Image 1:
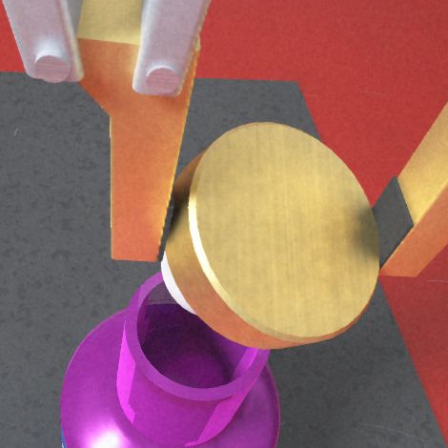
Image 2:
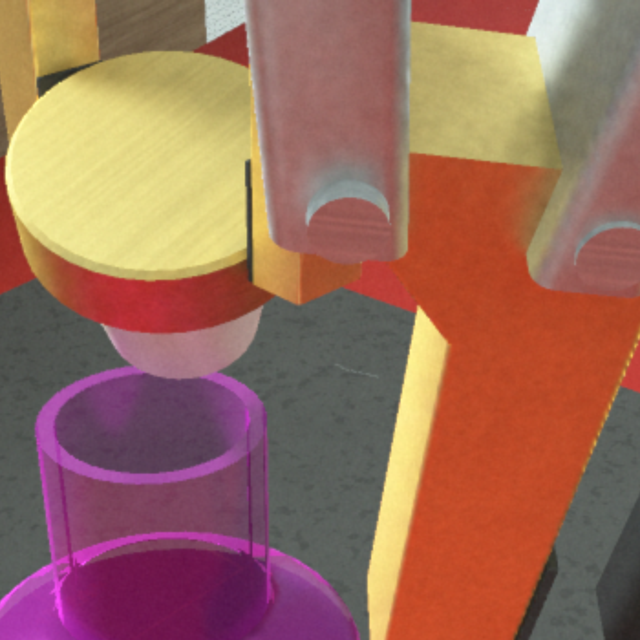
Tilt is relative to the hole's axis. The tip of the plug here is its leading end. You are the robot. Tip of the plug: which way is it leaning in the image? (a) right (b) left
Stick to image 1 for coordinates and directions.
b
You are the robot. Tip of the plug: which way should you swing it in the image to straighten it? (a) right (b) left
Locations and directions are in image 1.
a
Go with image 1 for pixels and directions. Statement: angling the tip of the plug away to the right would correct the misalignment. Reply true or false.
true
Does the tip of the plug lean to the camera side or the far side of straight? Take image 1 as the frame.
It leans to the far side, by 12°.
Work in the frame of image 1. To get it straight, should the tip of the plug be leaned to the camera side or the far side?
Lean it 12° to the camera side.
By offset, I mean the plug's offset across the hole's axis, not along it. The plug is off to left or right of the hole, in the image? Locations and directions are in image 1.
Left
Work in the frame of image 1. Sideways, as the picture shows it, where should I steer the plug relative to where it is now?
Further right
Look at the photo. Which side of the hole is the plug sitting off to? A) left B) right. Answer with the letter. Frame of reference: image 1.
A
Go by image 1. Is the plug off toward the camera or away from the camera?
away from the camera
